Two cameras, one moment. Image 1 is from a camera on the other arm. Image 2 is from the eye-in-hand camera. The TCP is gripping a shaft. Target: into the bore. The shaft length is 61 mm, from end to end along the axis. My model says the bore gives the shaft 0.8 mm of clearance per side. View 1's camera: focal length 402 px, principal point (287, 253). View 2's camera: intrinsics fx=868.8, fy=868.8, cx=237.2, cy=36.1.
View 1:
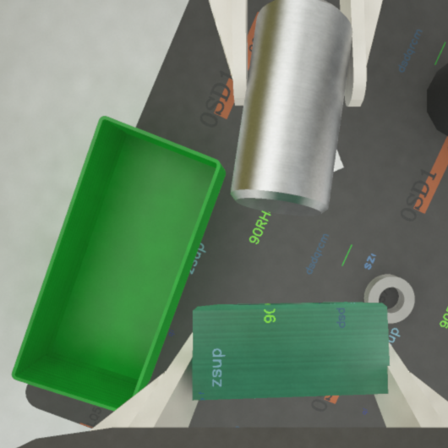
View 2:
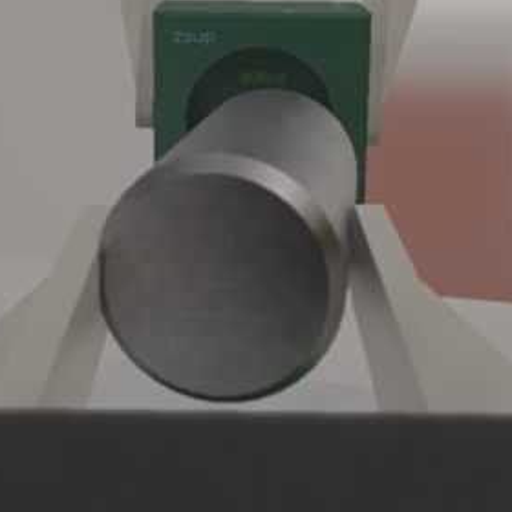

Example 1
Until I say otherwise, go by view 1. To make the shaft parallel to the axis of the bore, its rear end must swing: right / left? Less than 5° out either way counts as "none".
left
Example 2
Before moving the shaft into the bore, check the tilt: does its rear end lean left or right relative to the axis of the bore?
right
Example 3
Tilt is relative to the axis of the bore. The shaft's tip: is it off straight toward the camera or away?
Away, by 4.2°.
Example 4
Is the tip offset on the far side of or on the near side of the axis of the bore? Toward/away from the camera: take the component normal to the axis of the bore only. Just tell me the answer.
far side
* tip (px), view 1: (278, 207)
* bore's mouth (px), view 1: (286, 303)
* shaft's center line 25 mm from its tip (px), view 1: (289, 131)
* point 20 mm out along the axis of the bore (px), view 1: (285, 239)
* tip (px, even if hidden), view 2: (273, 169)
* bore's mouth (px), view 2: (259, 120)
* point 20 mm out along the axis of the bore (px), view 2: (261, 145)
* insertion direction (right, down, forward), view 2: [0.00, -0.16, 0.99]
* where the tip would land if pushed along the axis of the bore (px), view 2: (268, 127)
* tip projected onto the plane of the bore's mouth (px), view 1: (280, 303)
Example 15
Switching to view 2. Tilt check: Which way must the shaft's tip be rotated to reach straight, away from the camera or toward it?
The tip must be rotated 5.7° toward the camera.
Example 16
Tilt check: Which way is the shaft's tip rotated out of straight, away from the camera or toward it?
The tip is rotated 5.7° away from the camera.
